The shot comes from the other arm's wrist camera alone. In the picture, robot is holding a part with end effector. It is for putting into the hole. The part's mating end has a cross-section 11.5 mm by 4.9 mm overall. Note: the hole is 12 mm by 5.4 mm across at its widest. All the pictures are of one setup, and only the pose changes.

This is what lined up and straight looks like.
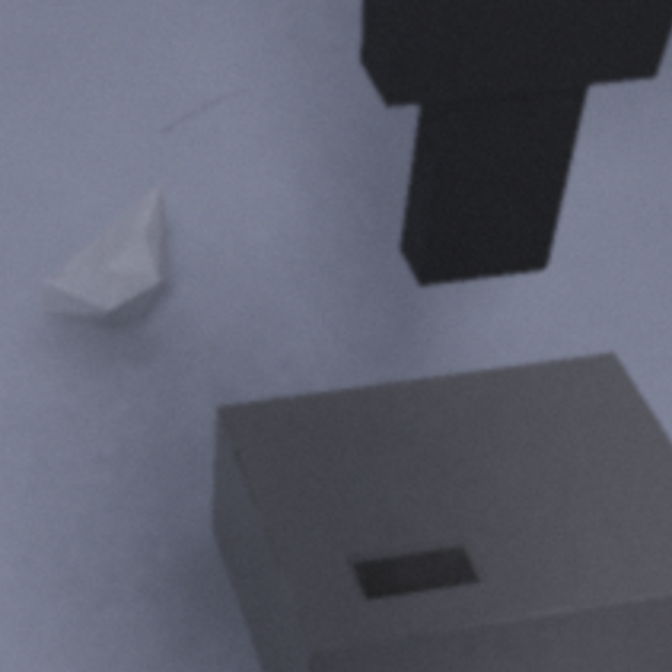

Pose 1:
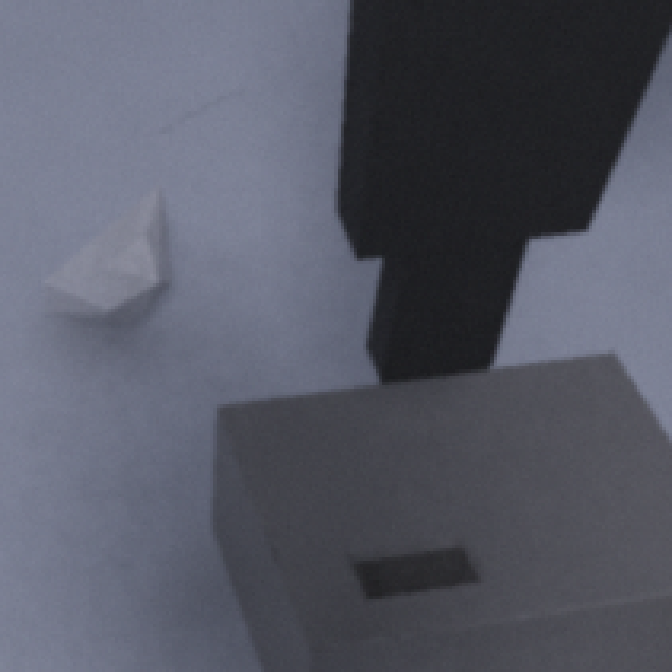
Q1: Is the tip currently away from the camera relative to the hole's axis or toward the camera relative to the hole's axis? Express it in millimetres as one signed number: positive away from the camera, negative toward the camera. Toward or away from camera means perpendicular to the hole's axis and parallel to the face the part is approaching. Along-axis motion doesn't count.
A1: 11
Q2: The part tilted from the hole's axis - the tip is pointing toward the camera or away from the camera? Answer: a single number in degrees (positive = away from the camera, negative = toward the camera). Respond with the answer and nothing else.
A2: 7
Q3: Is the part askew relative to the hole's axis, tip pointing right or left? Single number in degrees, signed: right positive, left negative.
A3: -3
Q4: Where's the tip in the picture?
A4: [427, 360]
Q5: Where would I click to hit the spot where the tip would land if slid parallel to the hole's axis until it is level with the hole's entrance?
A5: [405, 496]

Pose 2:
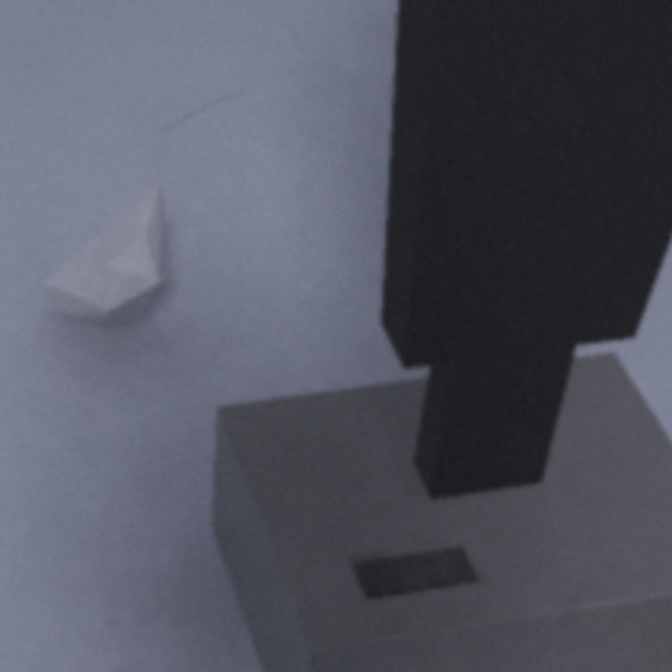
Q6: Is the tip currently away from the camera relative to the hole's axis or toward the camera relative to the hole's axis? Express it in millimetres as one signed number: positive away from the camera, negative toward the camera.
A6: 2
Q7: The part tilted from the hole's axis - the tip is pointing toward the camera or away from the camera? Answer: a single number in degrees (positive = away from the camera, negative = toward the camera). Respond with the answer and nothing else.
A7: 0
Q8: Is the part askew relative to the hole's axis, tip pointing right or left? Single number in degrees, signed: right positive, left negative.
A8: 0
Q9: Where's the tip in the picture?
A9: [476, 476]
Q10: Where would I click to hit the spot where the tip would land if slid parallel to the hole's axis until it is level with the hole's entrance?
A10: [458, 560]

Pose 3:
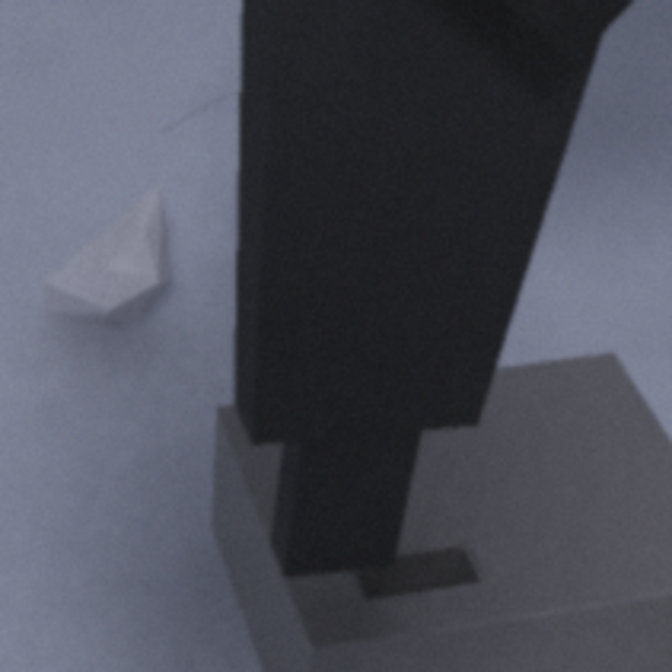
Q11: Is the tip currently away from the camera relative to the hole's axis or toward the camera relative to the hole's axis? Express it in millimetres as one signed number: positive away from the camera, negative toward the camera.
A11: -4
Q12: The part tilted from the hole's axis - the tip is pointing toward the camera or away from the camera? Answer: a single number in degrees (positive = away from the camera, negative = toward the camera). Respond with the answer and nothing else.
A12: -5
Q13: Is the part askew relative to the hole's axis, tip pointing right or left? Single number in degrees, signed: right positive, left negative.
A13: -2
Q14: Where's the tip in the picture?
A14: [331, 557]
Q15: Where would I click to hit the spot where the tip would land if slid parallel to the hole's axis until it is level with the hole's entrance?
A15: [328, 584]

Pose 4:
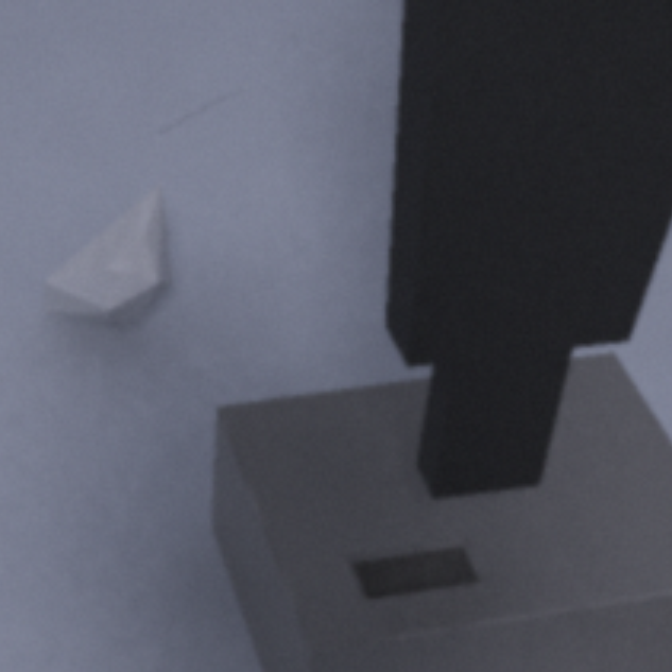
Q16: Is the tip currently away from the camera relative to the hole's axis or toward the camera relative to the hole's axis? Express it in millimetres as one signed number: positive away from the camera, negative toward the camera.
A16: 6
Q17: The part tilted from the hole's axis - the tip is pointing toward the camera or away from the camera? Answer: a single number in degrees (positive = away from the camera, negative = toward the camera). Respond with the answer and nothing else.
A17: -2
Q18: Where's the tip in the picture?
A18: [477, 478]
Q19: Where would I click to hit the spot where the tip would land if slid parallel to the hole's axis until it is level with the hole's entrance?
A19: [465, 534]

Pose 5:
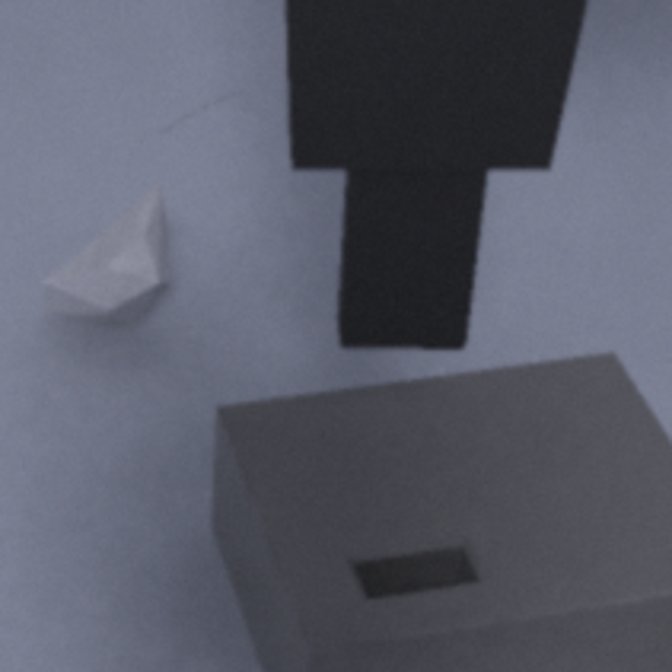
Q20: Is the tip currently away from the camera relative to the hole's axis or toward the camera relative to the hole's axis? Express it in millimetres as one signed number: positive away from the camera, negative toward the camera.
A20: 4
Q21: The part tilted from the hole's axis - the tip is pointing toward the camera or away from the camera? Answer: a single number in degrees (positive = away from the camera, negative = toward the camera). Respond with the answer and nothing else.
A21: -8
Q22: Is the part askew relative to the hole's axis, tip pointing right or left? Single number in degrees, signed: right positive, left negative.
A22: 3
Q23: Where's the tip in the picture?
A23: [400, 337]
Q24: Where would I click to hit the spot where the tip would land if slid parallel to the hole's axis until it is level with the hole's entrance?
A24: [370, 535]

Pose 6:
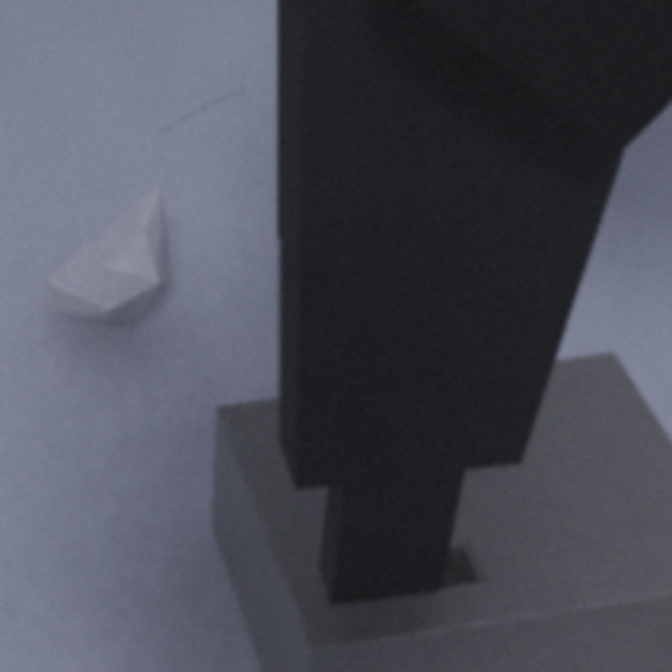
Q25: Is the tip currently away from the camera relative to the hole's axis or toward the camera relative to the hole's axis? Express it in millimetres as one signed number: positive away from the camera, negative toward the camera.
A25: -3
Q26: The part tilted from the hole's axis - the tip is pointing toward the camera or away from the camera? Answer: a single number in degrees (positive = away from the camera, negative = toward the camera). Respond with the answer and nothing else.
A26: 0
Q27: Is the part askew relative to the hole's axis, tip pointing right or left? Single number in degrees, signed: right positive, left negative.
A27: 0
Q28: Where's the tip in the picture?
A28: [379, 582]
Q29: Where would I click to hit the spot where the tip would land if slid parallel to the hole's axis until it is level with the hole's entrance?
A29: [378, 583]
